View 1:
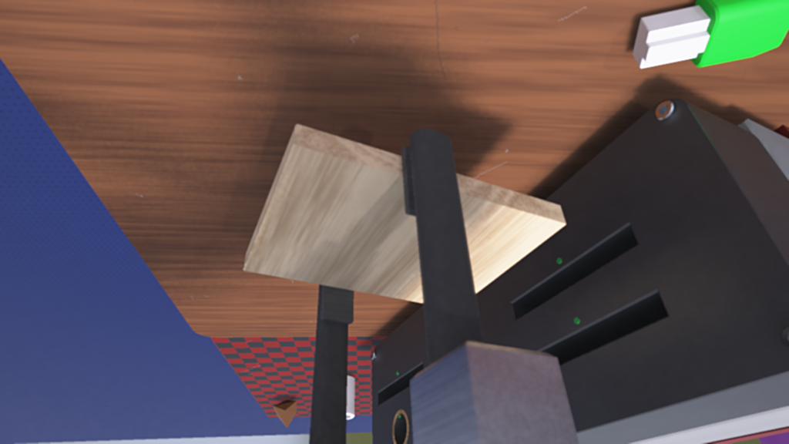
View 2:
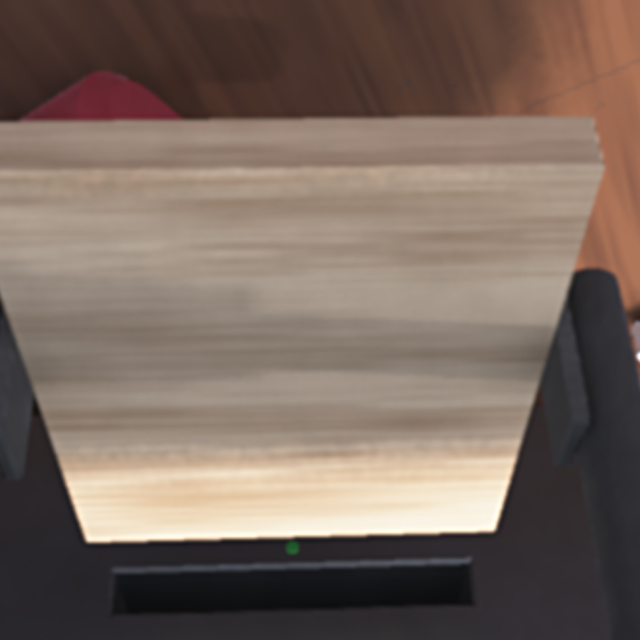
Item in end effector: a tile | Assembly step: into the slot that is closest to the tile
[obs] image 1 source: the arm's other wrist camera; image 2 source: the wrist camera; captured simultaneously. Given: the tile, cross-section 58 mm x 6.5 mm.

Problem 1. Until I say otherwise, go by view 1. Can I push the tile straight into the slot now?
Yes. It's lined up and straight, so push it straight in.
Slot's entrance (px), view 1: (564, 277)
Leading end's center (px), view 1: (501, 264)
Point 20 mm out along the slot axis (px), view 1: (518, 267)
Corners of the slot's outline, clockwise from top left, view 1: (511, 303), (628, 224), (636, 243), (514, 319)
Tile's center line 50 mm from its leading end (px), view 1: (358, 230)
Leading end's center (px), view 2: (291, 515)
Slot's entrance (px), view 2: (293, 587)
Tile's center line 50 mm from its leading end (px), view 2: (288, 313)
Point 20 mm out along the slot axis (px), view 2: (292, 534)
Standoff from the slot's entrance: 27 mm
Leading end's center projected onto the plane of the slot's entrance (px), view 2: (293, 588)
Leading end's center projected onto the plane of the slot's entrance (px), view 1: (564, 278)
